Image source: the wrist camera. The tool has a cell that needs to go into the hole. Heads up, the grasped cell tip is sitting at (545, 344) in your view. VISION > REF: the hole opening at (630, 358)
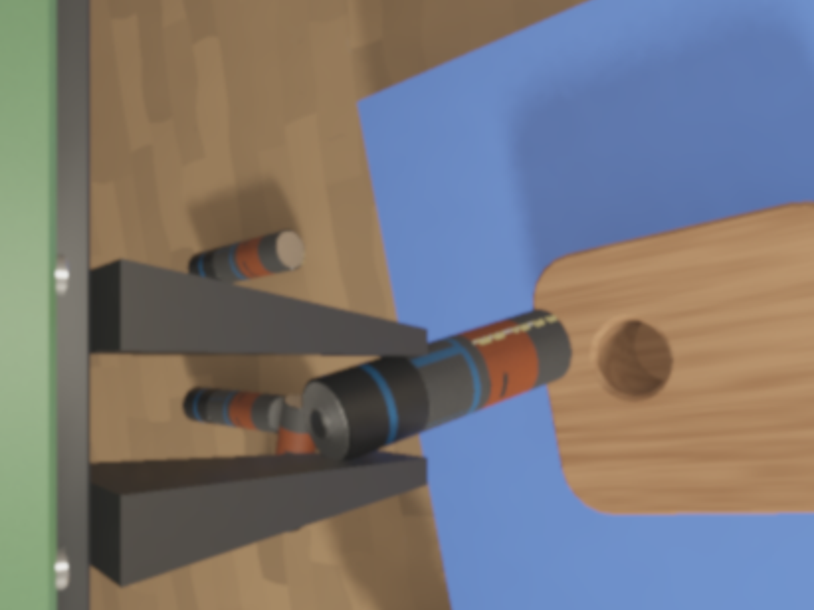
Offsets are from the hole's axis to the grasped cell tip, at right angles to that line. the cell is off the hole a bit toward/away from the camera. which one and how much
away, 4.6 mm
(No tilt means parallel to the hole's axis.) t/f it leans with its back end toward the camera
false
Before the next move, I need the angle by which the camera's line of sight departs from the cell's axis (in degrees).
47
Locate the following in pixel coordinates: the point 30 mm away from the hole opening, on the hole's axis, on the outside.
(562, 381)
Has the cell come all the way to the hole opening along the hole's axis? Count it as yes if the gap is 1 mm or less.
No
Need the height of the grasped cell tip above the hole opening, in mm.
24.3
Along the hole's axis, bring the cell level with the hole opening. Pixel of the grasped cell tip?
(600, 330)
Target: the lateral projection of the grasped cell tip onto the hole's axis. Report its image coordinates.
(576, 376)
